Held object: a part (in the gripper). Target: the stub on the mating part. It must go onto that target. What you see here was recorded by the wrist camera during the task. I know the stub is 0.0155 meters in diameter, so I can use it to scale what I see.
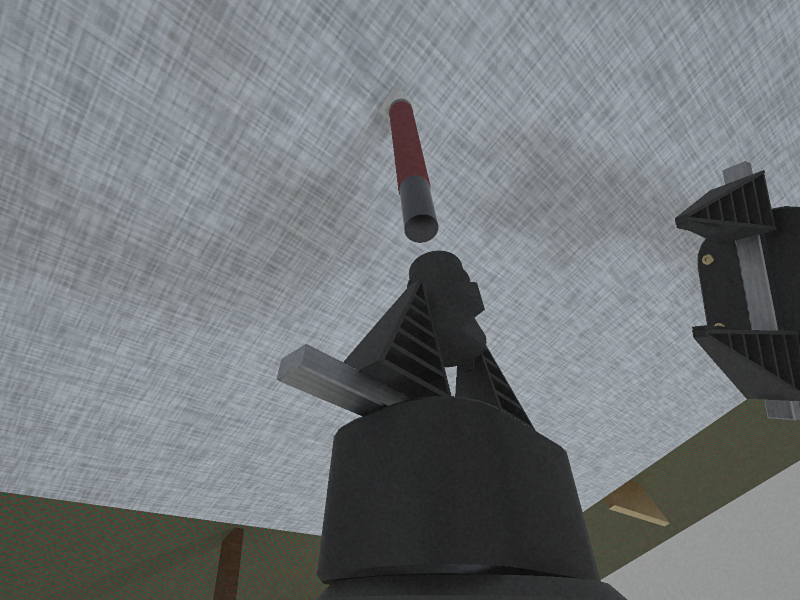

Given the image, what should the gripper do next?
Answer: Shift the part 2.7 mm left and 4.8 mm towards the camera. Then push it straight on.
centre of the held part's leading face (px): (435, 271)
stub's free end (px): (421, 229)
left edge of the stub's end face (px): (404, 232)
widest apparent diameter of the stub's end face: 35 px
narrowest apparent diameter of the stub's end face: 28 px
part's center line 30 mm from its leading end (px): (445, 326)
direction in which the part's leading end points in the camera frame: [-0.06, -0.71, 0.70]
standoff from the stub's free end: 24.2 mm
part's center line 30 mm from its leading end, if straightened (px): (446, 326)
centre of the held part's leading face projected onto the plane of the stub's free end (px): (428, 236)
